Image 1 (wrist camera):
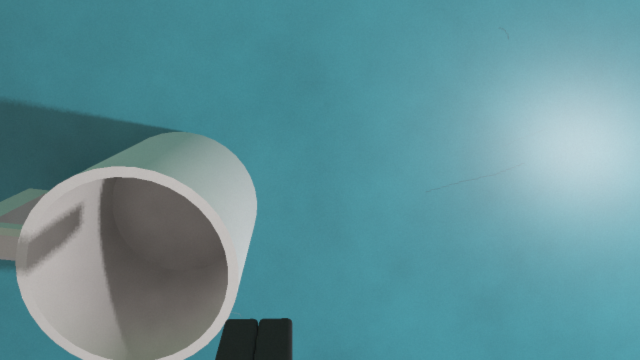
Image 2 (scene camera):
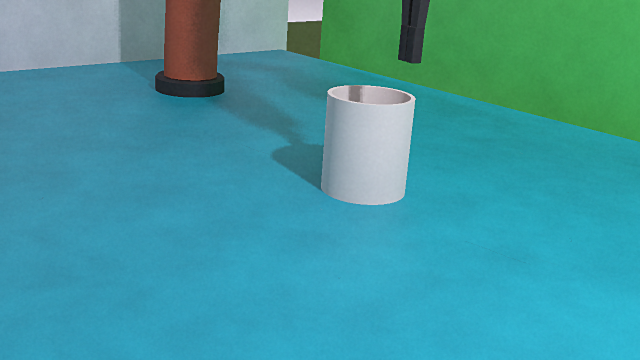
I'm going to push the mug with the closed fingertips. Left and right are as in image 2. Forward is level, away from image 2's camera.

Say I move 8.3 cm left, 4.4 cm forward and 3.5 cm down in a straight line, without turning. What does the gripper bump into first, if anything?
Nothing
